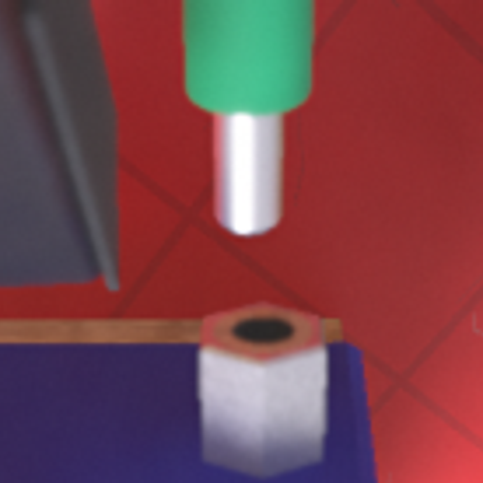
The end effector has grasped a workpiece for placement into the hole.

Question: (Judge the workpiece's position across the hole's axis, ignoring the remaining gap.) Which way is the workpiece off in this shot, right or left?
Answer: It's off to the left.
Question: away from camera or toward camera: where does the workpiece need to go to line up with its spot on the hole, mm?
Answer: away from camera, 1.3 mm
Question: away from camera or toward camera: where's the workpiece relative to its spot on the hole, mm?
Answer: toward camera, 1.3 mm
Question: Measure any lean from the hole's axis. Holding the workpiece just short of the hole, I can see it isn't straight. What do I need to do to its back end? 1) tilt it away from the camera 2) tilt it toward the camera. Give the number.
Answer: 1
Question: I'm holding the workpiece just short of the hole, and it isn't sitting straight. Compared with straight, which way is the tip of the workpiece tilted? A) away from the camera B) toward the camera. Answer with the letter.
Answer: A
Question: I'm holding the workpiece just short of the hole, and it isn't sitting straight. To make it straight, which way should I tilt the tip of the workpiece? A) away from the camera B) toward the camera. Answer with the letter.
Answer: B
